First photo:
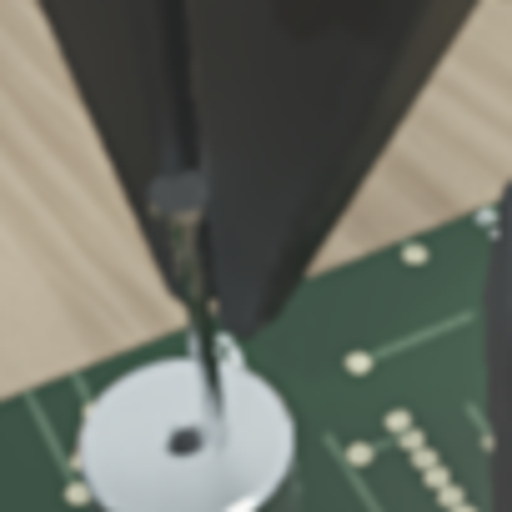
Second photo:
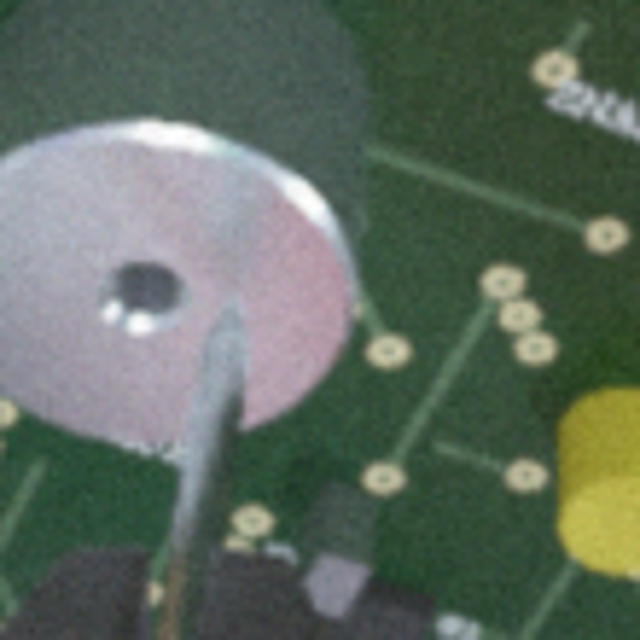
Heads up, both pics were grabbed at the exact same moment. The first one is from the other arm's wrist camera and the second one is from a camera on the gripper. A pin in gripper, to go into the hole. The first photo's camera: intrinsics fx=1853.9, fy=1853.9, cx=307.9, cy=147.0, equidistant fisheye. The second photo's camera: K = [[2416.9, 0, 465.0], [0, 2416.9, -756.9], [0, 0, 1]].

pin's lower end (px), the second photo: [235, 292]
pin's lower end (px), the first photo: [222, 456]
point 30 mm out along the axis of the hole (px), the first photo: [138, 173]

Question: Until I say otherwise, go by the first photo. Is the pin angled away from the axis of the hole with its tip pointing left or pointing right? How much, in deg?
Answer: 0 deg
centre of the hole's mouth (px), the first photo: [184, 439]
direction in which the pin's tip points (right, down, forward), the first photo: [0.06, 0.74, 0.67]
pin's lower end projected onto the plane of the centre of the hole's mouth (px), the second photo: [235, 289]
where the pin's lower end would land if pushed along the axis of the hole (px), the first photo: [222, 458]
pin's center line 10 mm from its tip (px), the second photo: [204, 504]

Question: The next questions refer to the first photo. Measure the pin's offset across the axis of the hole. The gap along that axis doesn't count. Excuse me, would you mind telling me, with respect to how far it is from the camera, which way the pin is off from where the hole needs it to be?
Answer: Too near the camera

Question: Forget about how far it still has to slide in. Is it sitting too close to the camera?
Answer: Yes

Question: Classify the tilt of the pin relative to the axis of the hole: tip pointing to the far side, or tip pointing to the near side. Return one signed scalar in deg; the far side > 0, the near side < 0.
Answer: -1
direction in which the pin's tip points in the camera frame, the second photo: [0.03, -0.39, 0.92]
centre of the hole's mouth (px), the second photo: [144, 296]

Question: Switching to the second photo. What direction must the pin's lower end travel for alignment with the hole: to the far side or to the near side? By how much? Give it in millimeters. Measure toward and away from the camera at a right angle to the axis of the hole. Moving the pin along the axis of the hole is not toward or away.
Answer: far side, 1.0 mm
